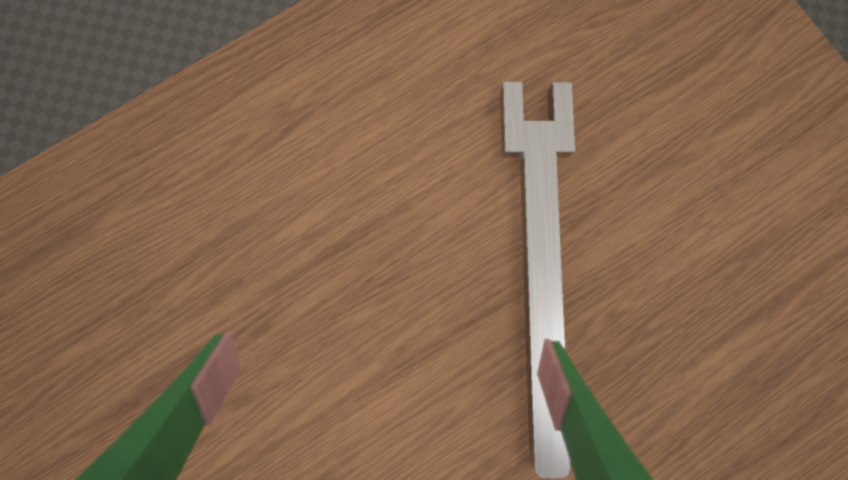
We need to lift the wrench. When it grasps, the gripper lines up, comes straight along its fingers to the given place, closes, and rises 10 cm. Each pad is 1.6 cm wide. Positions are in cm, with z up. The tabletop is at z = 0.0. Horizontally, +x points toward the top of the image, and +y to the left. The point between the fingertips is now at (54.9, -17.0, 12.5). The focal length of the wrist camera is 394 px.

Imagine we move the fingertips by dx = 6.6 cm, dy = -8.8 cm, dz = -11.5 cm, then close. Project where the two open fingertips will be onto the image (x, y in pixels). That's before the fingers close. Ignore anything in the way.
(461, 216) and (618, 220)

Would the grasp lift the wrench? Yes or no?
Yes

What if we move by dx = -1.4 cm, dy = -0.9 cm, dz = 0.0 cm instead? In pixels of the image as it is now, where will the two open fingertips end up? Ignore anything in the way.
(260, 394) and (567, 400)

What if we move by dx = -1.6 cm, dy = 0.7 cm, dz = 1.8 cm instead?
(179, 418) and (536, 424)
